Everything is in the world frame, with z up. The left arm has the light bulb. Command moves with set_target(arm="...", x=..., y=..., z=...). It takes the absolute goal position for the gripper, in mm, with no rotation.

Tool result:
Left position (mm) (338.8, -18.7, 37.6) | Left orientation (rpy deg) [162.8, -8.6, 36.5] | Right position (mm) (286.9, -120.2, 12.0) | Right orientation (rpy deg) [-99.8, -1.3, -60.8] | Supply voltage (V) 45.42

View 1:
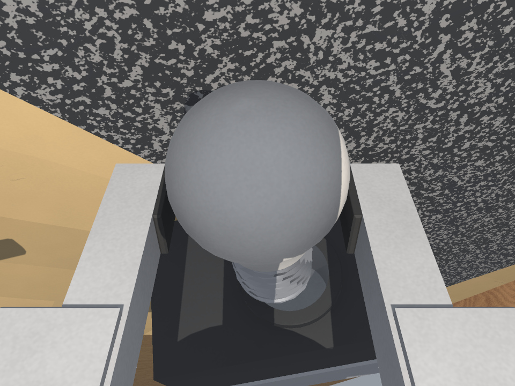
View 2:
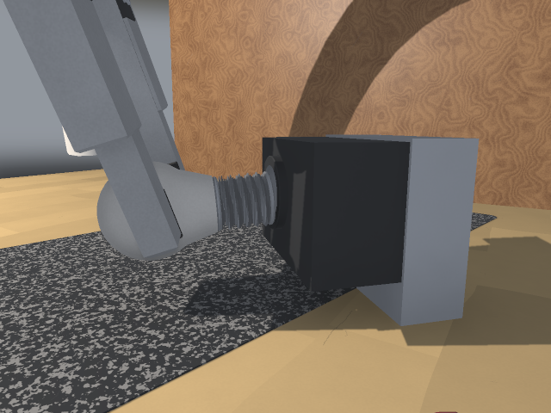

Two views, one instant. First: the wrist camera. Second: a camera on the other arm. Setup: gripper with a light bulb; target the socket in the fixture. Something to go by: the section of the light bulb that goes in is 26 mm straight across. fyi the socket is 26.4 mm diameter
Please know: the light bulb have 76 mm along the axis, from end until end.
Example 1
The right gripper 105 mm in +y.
set_target(arm="right", x=286.9, y=-15.2, z=12.0)

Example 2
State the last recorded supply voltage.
45.42 V
